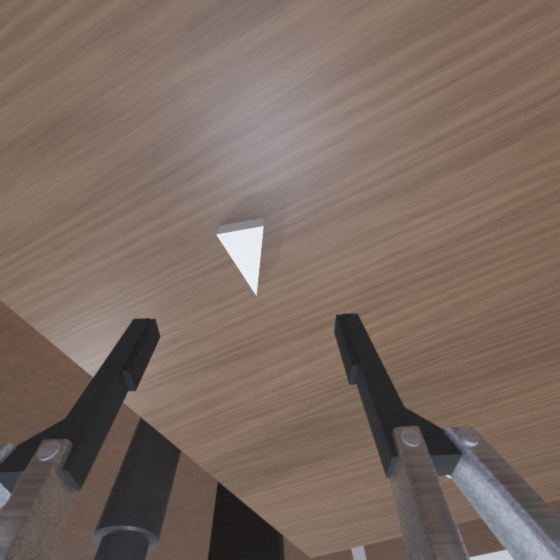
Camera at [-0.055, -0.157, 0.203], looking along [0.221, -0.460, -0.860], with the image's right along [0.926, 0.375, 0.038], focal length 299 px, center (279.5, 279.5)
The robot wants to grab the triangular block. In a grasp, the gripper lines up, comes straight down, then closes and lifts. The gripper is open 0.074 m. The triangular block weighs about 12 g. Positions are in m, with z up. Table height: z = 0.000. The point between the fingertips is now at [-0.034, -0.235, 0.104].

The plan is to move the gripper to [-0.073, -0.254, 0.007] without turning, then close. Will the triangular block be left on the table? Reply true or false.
true

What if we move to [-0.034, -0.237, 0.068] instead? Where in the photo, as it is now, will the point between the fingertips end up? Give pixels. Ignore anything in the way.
[248, 284]

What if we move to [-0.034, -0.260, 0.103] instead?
[229, 364]

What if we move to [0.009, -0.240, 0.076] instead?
[323, 320]

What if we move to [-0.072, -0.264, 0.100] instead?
[145, 344]
